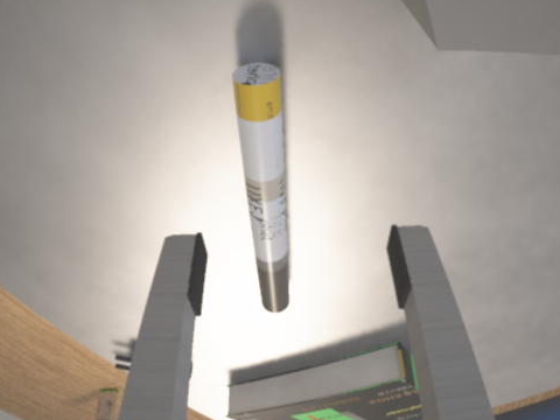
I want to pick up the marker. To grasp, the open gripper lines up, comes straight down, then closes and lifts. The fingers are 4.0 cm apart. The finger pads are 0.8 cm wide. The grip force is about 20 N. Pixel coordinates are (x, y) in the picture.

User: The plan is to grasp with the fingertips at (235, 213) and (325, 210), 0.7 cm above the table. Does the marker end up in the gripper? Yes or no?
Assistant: Yes
